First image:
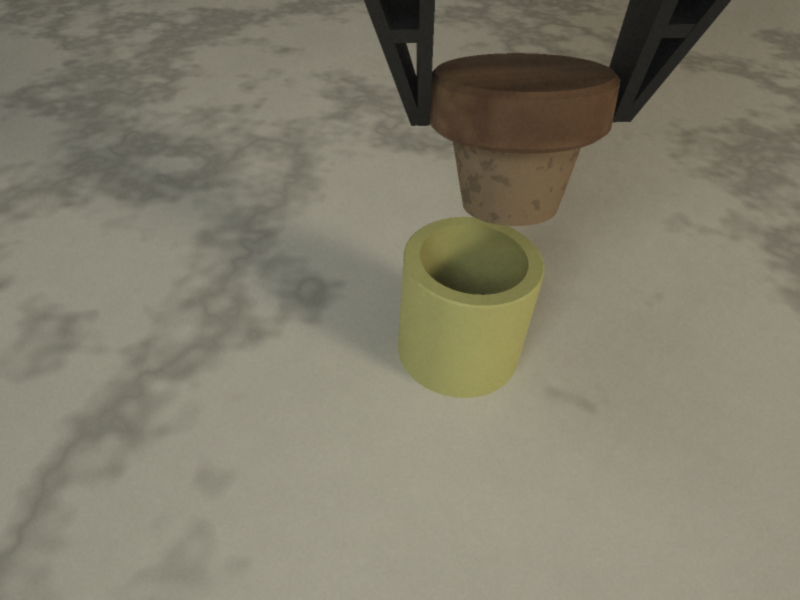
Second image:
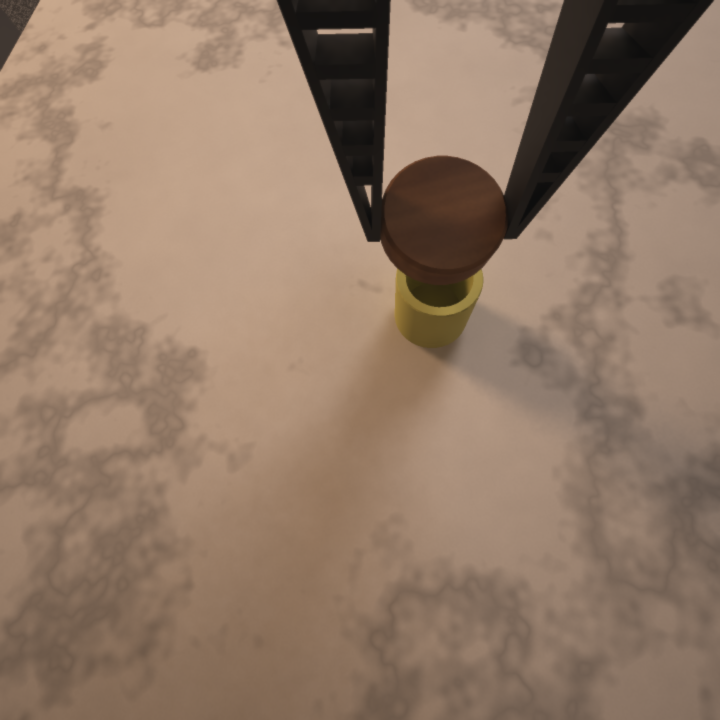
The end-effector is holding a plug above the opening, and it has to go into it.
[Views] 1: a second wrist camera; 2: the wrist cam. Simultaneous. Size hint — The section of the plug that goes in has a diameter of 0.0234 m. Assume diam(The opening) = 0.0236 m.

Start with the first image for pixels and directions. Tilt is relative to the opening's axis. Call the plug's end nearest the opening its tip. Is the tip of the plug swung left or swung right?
It's swung right.

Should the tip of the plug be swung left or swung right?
It should be swung left.

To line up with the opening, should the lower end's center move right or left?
left

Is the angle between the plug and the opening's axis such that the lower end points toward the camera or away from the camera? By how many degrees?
9° toward

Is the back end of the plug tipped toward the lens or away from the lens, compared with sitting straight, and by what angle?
Away from the lens, 9°
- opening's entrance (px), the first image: [473, 257]
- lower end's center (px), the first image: [509, 205]
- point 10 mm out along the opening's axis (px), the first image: [480, 219]
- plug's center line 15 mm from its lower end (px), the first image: [517, 130]
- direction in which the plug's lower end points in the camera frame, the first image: [0.02, 0.83, 0.56]
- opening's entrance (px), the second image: [439, 277]
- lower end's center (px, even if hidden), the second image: [428, 254]
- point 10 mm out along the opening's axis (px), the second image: [443, 260]
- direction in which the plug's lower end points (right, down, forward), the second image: [0.01, 0.15, 0.99]
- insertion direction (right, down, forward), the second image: [0.07, 0.33, 0.94]
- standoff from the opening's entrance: 14 mm
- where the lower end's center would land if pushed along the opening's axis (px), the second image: [424, 277]
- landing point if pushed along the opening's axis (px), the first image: [498, 258]
